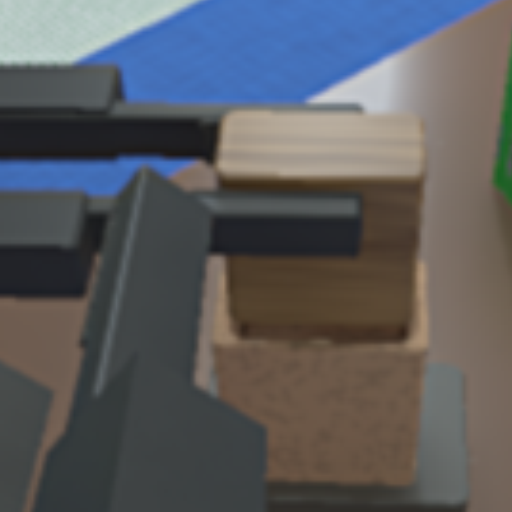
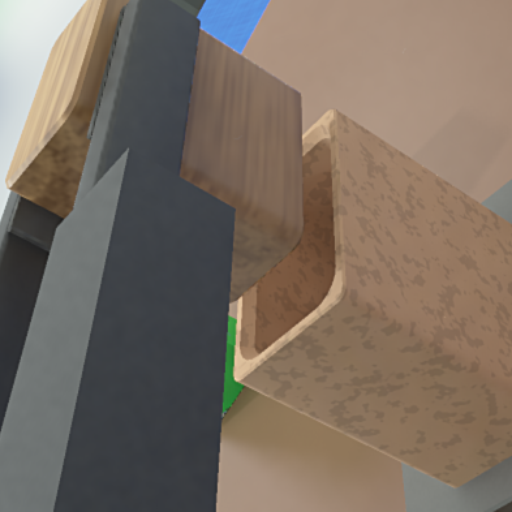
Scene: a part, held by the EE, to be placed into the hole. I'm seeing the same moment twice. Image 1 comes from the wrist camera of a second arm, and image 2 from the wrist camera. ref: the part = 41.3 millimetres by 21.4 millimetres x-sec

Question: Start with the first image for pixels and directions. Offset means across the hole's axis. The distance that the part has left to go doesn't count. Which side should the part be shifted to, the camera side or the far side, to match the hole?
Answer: The far side, 6 mm.
